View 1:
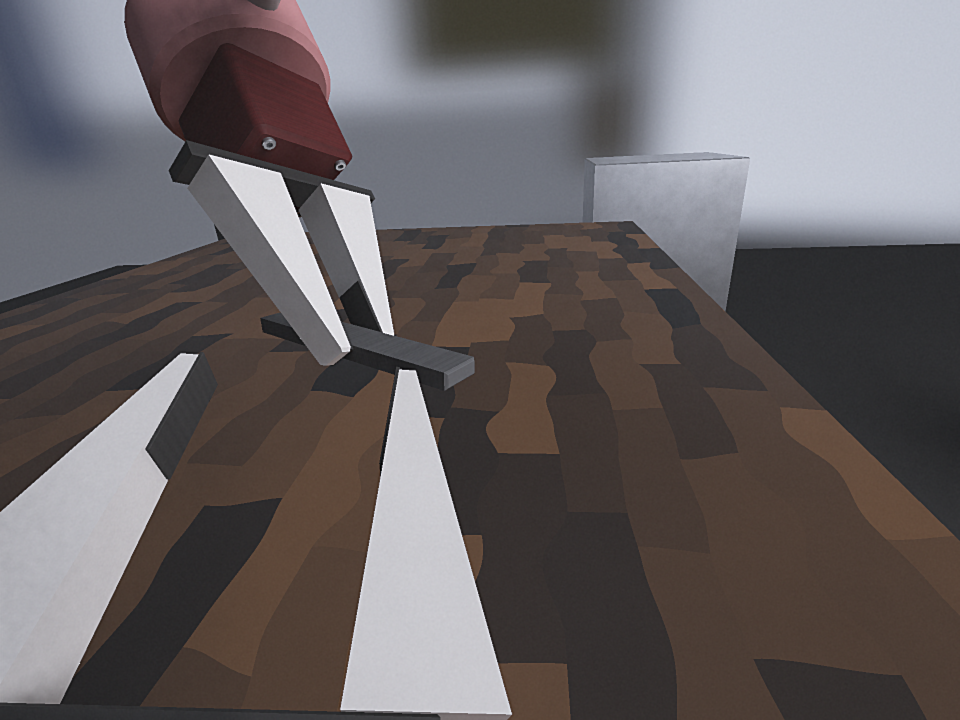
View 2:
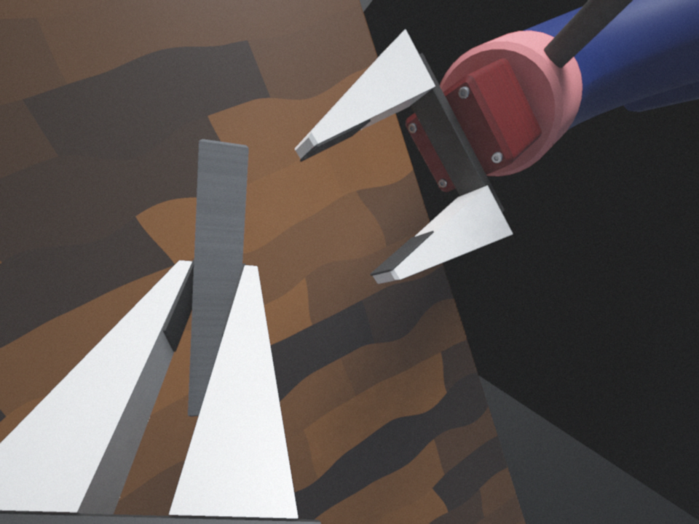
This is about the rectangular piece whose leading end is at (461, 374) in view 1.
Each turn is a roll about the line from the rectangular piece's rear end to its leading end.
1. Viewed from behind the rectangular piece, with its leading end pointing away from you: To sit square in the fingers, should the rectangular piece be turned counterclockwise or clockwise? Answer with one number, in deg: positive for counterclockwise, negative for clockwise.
13.5
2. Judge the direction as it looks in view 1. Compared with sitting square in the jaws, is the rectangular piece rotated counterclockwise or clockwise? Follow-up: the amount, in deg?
counterclockwise, 13.5°
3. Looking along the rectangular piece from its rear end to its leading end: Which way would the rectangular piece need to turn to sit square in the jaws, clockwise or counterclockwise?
counterclockwise
